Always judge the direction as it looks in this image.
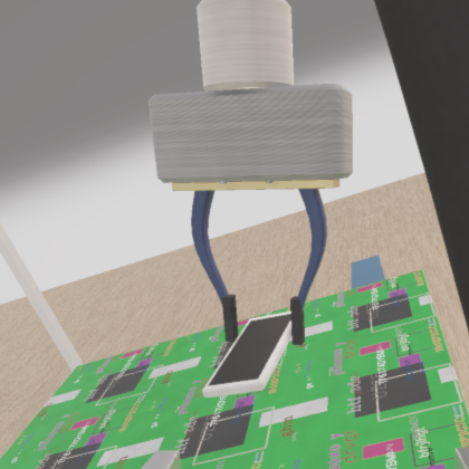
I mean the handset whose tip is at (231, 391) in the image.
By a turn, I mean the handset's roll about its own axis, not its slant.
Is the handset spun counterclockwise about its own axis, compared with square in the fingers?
Yes
